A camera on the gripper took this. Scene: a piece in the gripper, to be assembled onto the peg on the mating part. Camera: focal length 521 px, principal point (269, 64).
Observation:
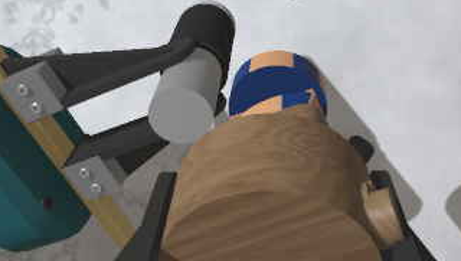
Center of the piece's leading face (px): (278, 92)
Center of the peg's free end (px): (180, 116)
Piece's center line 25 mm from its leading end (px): (276, 140)
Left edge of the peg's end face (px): (147, 112)
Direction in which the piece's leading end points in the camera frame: [0.04, -0.46, 0.89]
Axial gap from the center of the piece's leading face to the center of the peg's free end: 2.9 mm
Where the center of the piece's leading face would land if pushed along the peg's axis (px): (278, 87)
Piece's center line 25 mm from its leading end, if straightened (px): (279, 138)

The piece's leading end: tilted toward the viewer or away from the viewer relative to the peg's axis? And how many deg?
2° toward

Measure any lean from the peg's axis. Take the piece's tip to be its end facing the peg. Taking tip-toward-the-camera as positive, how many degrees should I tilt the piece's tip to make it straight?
-2 degrees

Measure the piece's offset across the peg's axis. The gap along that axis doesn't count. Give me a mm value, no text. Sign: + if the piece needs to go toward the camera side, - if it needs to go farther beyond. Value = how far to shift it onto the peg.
-15.4

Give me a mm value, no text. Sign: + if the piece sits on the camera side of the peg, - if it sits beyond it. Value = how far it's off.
15.4

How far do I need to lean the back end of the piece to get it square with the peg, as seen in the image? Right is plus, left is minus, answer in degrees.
2°
